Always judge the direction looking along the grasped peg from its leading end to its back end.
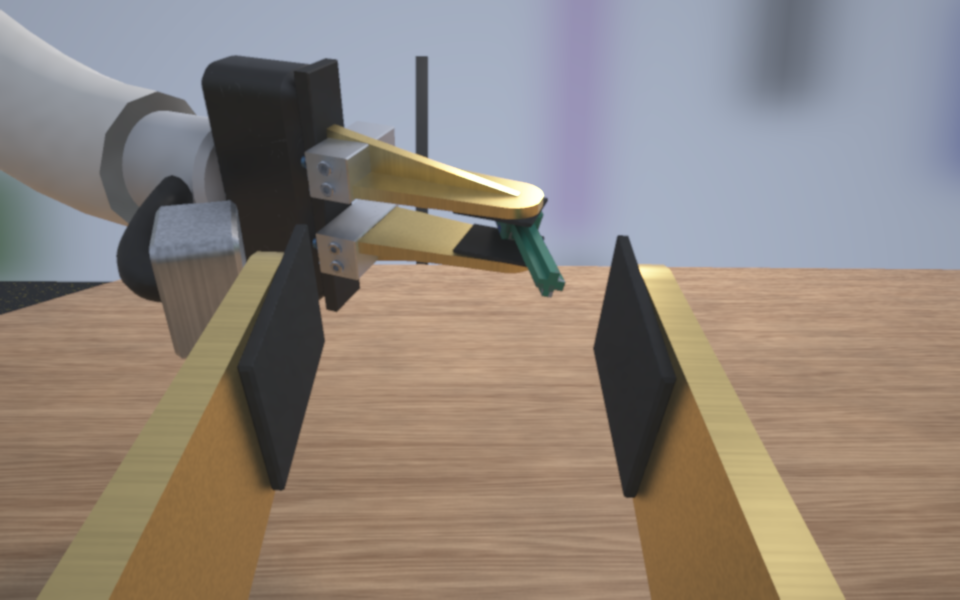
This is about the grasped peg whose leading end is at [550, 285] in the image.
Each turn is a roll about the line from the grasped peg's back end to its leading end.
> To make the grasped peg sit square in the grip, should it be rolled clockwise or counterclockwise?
Counterclockwise
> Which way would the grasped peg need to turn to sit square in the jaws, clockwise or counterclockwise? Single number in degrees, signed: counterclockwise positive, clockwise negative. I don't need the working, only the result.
14
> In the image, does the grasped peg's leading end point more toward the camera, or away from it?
Toward
